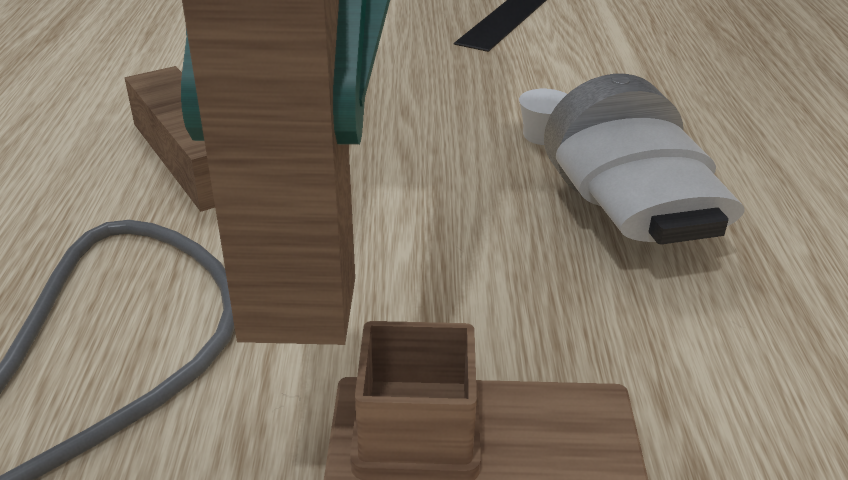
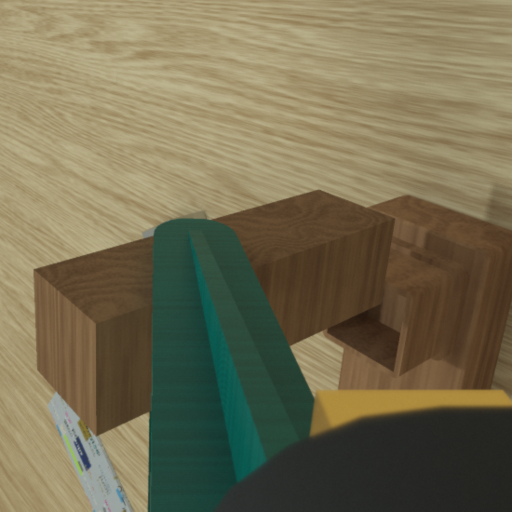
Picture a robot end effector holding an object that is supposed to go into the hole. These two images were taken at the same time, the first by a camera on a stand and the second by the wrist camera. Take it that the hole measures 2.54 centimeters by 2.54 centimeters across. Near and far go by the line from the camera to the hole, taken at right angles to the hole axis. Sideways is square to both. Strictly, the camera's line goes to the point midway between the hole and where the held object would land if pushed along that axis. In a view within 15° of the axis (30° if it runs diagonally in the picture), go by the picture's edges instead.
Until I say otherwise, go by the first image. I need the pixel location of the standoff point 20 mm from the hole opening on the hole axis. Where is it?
(417, 299)
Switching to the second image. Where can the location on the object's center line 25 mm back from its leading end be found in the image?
(287, 267)
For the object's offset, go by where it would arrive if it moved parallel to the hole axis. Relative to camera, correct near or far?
Far
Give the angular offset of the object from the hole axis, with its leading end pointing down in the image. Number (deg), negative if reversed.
0
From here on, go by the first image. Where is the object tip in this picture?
(299, 308)
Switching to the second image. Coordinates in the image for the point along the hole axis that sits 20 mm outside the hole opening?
(321, 336)
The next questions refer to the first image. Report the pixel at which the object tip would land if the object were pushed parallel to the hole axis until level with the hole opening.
(303, 353)
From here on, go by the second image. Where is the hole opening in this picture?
(364, 316)
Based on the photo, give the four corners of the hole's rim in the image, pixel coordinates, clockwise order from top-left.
(335, 264), (406, 298), (393, 372), (326, 332)
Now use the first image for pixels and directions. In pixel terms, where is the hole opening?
(417, 360)
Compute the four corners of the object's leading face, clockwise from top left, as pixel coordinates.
(257, 275), (355, 277), (345, 344), (236, 342)
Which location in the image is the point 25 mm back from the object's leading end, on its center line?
(290, 224)
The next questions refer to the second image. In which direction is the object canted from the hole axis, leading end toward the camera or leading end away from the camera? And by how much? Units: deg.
0°
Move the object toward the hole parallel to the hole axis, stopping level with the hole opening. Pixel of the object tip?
(381, 232)
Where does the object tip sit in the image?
(349, 244)
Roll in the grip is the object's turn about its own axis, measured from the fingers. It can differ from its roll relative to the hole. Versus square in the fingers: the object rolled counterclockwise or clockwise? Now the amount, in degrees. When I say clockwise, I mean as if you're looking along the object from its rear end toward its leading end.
0°
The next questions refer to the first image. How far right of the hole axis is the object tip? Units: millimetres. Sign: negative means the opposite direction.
-28.7
